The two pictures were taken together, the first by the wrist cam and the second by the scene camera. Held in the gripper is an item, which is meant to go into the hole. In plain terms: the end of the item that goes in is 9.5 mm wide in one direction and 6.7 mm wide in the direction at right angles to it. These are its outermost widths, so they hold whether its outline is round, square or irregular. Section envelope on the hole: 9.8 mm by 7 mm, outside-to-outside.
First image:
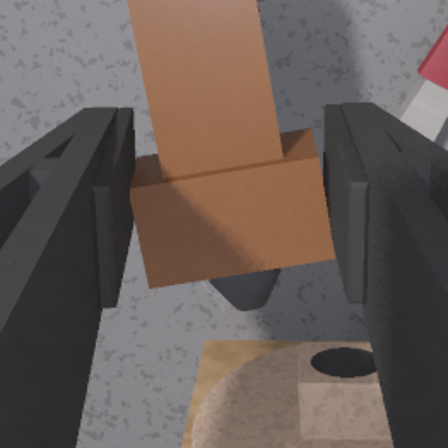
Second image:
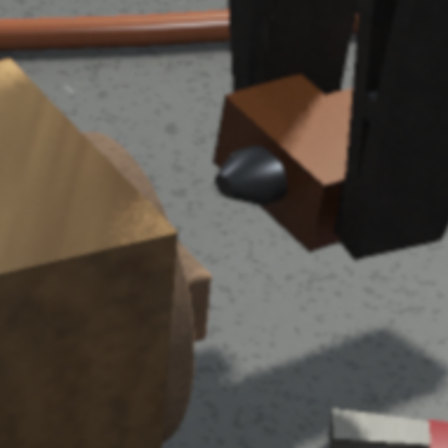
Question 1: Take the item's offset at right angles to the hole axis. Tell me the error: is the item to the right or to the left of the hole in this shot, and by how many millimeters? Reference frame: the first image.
To the left, 12.4 millimeters
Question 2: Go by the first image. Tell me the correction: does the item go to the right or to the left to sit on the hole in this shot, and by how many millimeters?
To the right, 12.4 millimeters
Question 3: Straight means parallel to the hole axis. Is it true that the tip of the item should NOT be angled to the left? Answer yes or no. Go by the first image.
no
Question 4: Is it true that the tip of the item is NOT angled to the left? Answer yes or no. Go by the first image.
yes
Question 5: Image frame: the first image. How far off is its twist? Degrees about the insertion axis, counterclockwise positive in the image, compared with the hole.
+6
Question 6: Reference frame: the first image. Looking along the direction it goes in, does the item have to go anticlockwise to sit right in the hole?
No
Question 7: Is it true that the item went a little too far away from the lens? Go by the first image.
No
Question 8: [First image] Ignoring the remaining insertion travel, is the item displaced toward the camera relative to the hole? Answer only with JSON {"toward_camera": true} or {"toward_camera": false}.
{"toward_camera": true}
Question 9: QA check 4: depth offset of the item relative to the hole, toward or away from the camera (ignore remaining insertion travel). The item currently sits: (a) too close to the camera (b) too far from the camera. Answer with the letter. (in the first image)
a
